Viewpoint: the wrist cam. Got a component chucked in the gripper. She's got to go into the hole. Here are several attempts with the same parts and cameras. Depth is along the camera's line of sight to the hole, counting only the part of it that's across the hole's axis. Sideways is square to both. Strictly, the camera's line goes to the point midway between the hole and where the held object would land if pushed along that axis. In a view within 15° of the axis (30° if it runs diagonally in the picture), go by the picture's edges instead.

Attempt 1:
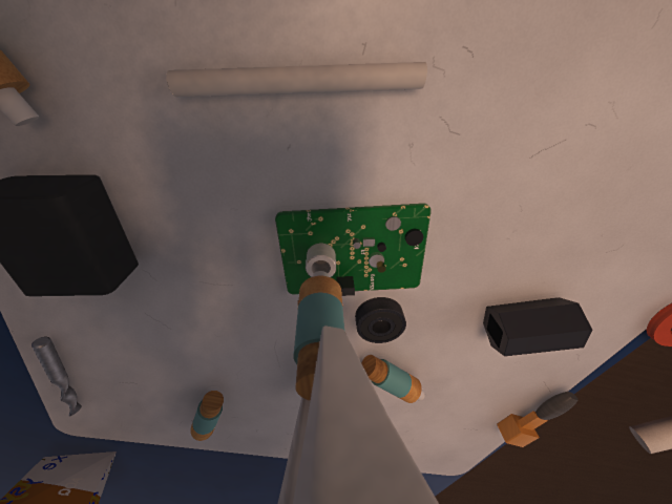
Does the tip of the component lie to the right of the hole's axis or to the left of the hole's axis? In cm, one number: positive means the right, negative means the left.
-0.01
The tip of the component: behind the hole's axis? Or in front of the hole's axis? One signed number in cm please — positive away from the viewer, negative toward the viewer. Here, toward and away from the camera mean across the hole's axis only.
-0.05
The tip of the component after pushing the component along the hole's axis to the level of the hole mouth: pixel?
x=320, y=267
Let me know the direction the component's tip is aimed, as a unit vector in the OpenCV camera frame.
[-0.02, -0.53, 0.85]

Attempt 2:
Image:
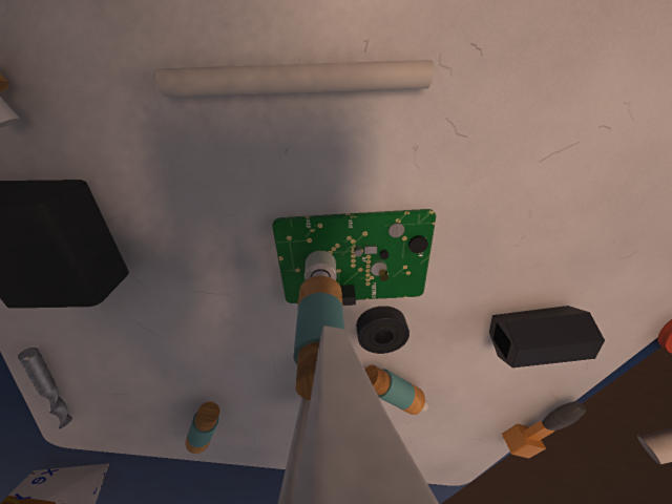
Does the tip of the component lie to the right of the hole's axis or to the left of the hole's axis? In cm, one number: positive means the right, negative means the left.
0.00
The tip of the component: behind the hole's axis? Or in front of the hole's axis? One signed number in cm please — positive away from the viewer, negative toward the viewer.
0.00
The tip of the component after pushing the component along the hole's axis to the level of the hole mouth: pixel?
x=320, y=277
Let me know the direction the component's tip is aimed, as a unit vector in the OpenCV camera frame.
[-0.02, -0.53, 0.85]

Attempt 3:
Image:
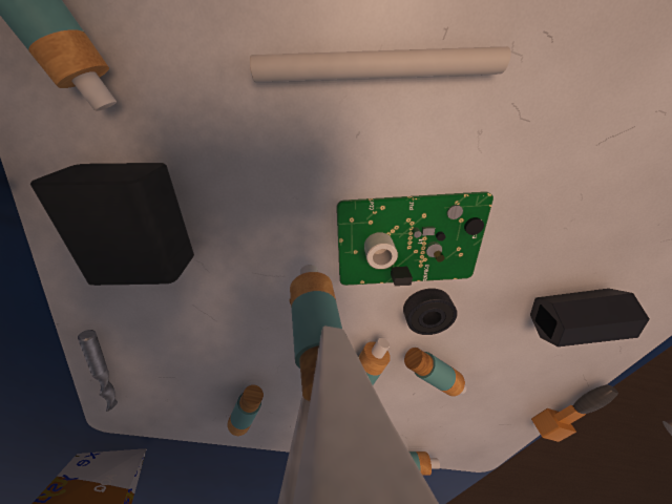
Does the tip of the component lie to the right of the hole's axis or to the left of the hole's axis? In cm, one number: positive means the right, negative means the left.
-3.05
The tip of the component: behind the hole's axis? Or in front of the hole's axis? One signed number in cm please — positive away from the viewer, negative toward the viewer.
-0.46
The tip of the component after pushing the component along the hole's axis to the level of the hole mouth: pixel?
x=309, y=257
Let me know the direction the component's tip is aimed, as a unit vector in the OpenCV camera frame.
[-0.15, -0.62, 0.77]

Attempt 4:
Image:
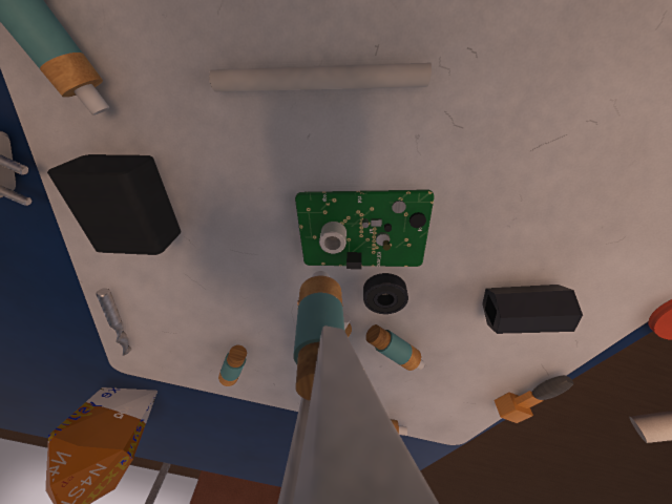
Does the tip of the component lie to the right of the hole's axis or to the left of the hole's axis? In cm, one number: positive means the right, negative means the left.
-0.29
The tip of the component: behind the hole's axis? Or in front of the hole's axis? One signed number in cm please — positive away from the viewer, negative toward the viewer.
-0.25
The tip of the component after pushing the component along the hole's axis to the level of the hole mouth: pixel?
x=327, y=238
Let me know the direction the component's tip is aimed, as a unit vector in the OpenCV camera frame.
[-0.02, -0.53, 0.85]

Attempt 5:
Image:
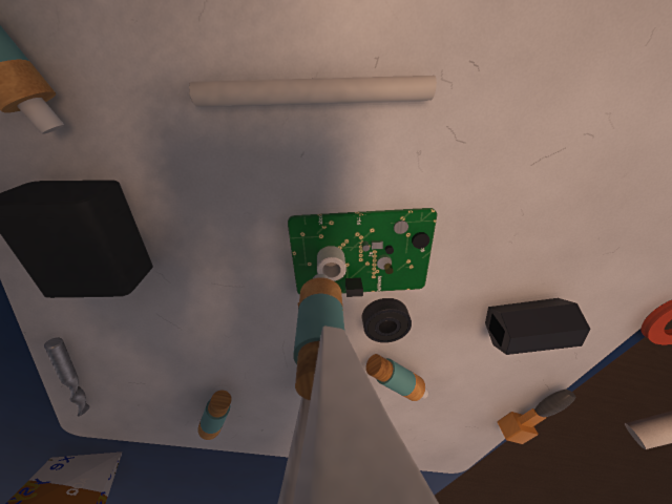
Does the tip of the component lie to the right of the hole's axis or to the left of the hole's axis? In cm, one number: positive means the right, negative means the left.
-0.46
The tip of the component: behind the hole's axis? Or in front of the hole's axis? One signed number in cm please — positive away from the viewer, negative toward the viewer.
-0.25
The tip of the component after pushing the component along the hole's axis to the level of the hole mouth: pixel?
x=321, y=265
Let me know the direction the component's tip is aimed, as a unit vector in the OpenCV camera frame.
[-0.01, -0.50, 0.87]

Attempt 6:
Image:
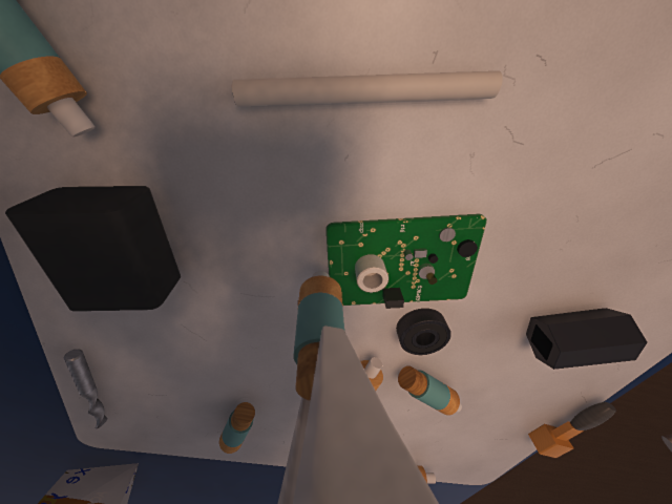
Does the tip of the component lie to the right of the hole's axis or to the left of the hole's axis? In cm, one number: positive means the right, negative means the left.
-2.10
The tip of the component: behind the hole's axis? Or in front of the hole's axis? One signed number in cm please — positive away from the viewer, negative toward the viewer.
-0.56
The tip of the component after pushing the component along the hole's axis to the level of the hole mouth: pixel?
x=320, y=275
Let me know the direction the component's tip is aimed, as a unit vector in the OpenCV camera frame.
[-0.02, -0.53, 0.85]

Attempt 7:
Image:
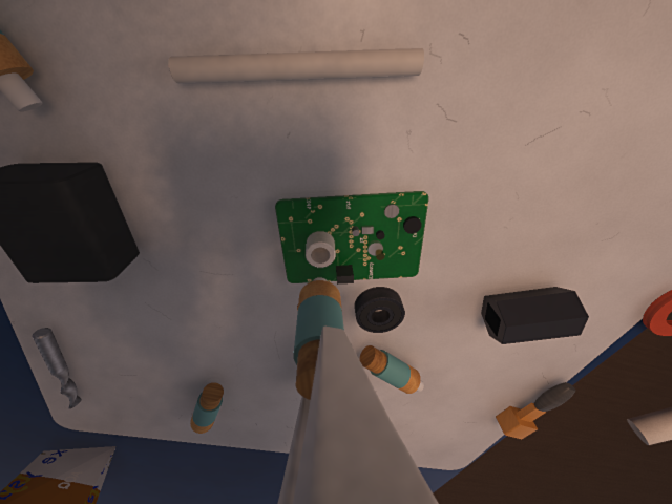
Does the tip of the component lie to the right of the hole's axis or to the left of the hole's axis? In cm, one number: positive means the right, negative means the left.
-0.02
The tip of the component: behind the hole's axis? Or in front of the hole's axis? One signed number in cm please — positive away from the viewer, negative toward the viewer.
0.69
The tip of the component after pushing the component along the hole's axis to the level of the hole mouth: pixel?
x=319, y=268
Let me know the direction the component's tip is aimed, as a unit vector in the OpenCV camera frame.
[-0.03, -0.45, 0.89]

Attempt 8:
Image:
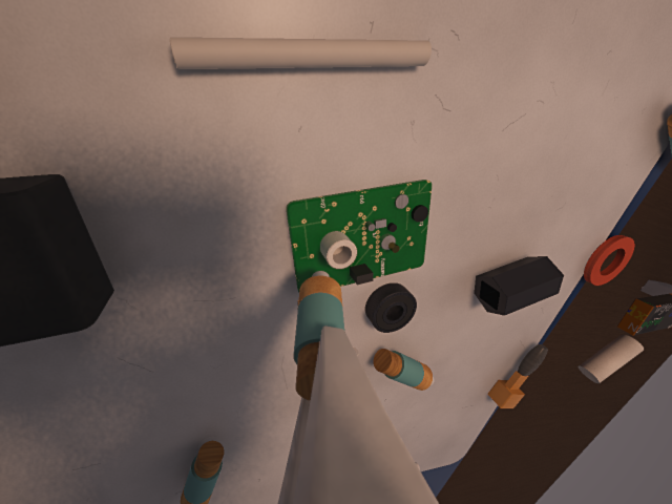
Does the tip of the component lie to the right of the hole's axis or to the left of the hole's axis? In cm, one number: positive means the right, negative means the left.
-1.24
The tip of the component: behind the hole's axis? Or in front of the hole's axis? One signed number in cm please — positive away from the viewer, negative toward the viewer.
0.24
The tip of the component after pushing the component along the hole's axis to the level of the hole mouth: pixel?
x=319, y=276
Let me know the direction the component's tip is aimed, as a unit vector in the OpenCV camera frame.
[-0.02, -0.53, 0.85]
